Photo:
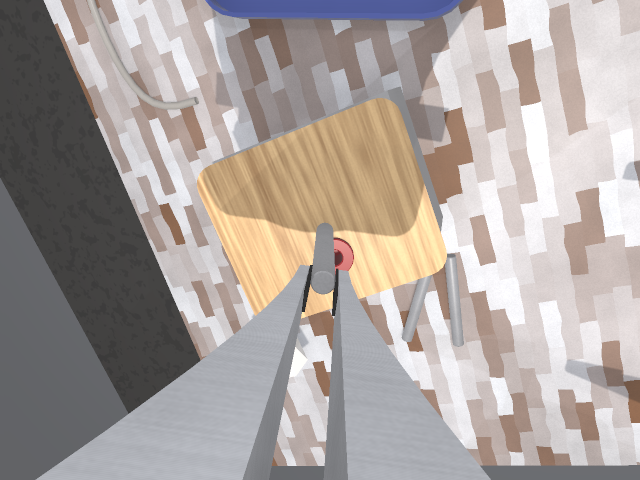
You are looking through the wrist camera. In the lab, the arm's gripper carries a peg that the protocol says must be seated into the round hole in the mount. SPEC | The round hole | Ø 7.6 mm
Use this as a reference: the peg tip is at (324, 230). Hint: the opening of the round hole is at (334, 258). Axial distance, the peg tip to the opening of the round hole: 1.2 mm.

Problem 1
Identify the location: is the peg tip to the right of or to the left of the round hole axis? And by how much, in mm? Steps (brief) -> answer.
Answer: Tip at (324, 230), round hole at (334, 258)
Gap along the axis ≈ 1.2 mm
Pushed straight in, it lands at (324, 229)
Its miss has a component of 12.1 px to the left
Scale that way ≈ 2.26 px/mm
Offset = 12.1 / 2.26 = 5.4 mm
=> Left, 5.4 mm
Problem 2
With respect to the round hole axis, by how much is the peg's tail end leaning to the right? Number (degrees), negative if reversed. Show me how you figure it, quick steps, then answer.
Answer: Tip at (324, 230)
50 mm back along its center line: (323, 266)
If it were straight, that would be at (318, 268)
The difference has a component of 4.8 px to the right
At about 3.05 px/mm, that's 4.8 / 3.05 = 1.6 mm
Its tail end leans asin(1.6 / 50) = 2° that way, so its tip points to the left
=> 2
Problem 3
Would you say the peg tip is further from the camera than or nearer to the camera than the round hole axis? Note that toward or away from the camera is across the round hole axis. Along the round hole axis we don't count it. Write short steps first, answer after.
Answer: Tip at (324, 230), round hole at (334, 258)
Gap along the axis ≈ 1.2 mm
Pushed straight in, it lands at (324, 229)
Its miss has a component of 26.9 px nearer to the camera
Scale that way ≈ 2.16 px/mm
Offset = 26.9 / 2.16 = 12.5 mm
=> Nearer
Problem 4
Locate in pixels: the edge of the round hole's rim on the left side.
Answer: (325, 257)
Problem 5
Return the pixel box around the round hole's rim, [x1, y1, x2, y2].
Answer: [325, 250, 342, 266]
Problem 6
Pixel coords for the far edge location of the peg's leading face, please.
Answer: (324, 237)
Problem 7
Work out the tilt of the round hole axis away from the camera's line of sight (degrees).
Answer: 18°
